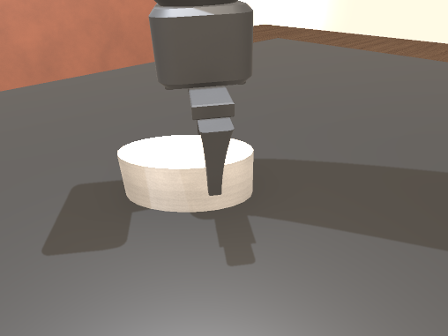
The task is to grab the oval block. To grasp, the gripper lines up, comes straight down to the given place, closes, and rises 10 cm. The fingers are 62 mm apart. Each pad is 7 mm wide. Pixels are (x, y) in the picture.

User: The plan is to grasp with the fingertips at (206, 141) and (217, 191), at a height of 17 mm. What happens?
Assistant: It's held firmly, and lifts cleanly.
